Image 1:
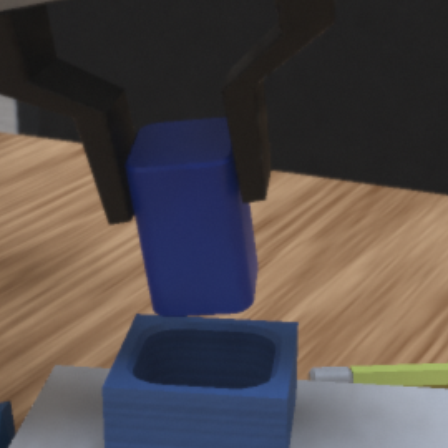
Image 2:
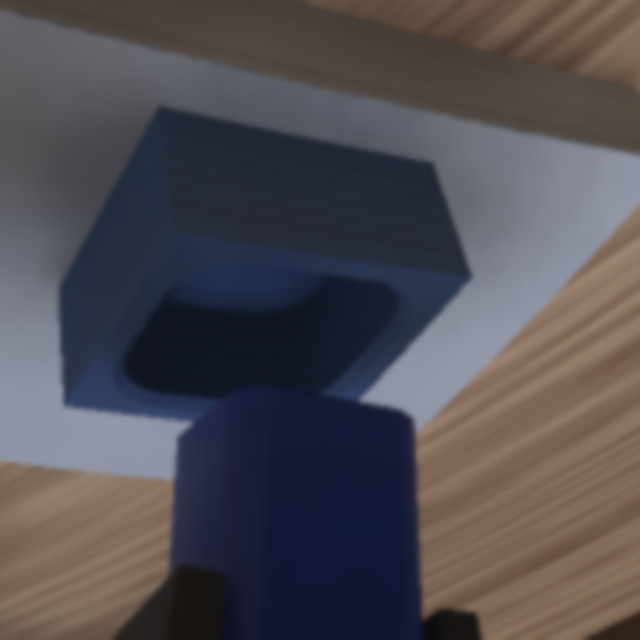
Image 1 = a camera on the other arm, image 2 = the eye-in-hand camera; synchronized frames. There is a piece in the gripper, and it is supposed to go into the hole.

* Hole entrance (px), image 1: (205, 352)
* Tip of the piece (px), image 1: (206, 289)
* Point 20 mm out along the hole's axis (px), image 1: (205, 262)
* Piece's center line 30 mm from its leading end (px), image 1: (185, 159)
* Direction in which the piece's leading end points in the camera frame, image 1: [0.16, 0.85, 0.50]
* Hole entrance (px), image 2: (261, 349)
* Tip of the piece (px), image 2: (293, 427)
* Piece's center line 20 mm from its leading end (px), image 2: (290, 608)
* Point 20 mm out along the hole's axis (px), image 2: (291, 504)
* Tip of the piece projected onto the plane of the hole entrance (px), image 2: (274, 330)
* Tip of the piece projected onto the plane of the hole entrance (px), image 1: (206, 344)
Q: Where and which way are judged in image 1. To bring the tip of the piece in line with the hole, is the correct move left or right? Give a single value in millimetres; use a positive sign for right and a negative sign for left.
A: -0.2
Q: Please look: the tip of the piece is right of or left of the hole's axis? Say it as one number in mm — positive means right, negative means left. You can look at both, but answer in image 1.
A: 0.2
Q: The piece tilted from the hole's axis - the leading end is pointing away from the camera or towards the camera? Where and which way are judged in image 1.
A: Away
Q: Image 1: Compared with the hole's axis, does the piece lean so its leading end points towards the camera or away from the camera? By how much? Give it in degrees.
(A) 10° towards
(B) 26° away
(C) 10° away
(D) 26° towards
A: C
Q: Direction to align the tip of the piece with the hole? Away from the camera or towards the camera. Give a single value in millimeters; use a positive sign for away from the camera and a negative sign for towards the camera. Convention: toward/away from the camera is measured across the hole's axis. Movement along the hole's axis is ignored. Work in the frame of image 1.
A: -4.0
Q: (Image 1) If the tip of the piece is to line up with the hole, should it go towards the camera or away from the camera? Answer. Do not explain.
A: Towards
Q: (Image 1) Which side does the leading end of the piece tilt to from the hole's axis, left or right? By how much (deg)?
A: Right, 8°
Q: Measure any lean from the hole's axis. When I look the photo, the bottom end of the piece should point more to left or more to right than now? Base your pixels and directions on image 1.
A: left
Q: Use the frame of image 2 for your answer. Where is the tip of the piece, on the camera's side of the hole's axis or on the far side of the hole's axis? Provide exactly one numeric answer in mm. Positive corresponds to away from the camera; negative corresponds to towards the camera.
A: -3.5
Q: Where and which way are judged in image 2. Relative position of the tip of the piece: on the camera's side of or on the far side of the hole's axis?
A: Camera's side
